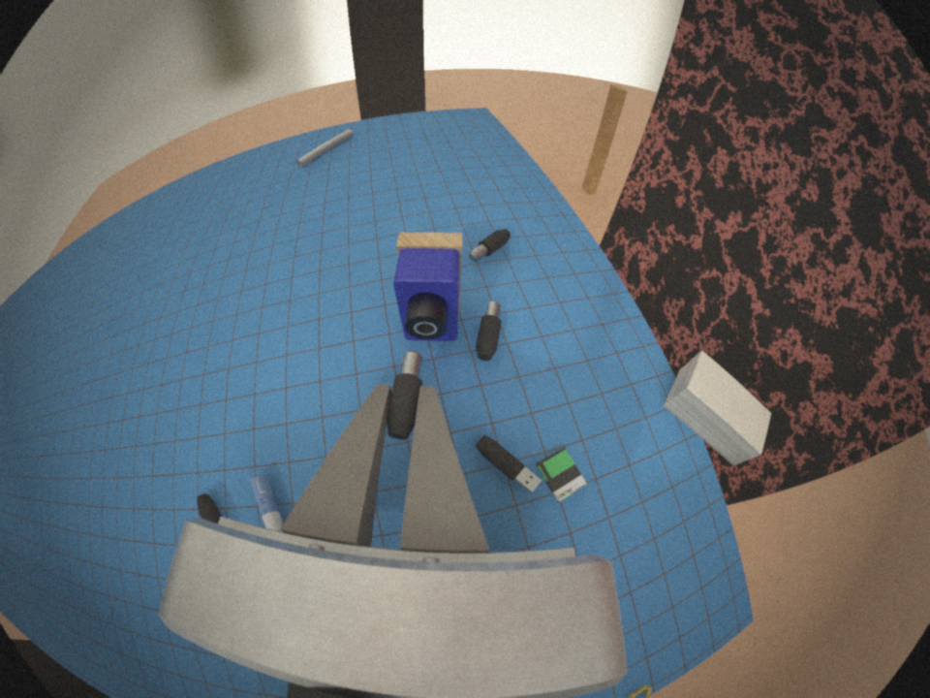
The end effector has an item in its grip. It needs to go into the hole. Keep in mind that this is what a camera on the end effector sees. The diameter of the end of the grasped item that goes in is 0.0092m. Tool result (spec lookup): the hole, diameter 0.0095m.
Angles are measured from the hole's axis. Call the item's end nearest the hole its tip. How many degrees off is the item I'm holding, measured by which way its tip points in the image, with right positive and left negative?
5°
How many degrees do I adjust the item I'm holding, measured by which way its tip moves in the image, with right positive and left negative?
-5°
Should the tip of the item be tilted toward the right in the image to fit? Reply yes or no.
no
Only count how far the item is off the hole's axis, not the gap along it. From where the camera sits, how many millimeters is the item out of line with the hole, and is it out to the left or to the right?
4.5 mm, to the left
